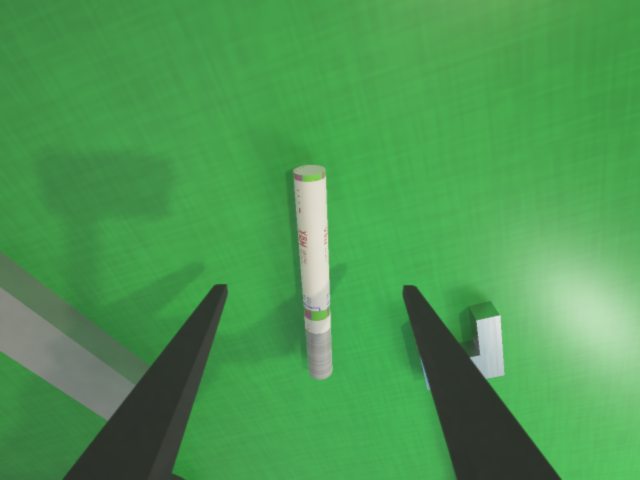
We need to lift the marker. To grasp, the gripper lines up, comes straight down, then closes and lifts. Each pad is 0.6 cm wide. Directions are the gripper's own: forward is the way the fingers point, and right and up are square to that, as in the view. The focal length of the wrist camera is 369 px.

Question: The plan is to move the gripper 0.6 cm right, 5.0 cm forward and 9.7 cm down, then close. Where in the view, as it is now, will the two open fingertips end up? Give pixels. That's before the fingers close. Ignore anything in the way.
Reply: (267, 360) and (379, 361)

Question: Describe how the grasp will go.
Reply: It's held firmly, and lifts cleanly.

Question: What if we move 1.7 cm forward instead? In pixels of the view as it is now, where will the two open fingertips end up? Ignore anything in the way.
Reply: (235, 266) and (395, 268)

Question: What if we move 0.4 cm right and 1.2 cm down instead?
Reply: (239, 310) and (408, 311)

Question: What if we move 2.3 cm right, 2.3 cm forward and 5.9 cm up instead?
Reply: (280, 138) and (464, 139)
